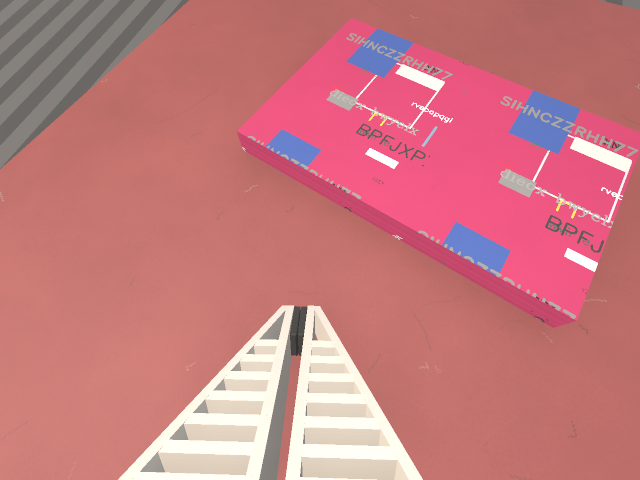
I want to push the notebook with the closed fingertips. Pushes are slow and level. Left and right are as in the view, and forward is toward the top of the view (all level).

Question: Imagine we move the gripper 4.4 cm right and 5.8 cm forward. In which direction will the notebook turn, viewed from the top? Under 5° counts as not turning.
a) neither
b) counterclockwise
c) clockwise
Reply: a
